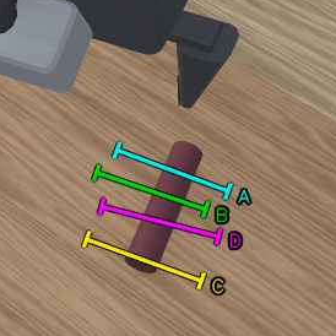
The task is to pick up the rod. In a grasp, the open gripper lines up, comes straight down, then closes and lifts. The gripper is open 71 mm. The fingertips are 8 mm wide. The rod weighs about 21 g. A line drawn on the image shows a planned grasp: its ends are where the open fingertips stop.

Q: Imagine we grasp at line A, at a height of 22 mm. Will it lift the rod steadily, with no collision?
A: No
